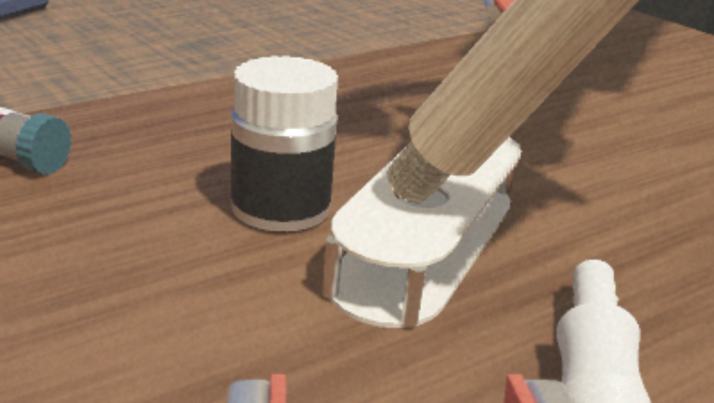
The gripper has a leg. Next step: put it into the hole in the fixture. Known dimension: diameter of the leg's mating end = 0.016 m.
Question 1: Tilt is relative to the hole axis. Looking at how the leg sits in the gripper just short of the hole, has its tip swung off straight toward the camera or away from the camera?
Its tip has swung 18° away from the camera.
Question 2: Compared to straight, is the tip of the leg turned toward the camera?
No
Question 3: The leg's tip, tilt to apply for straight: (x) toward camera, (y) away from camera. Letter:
x
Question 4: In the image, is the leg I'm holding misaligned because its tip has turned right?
No
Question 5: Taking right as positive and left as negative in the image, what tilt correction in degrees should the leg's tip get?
26°
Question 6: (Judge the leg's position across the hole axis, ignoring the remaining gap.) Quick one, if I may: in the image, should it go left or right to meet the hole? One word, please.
right
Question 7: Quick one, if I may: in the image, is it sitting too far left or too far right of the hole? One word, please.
left
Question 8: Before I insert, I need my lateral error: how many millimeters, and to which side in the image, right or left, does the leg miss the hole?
5 mm, left
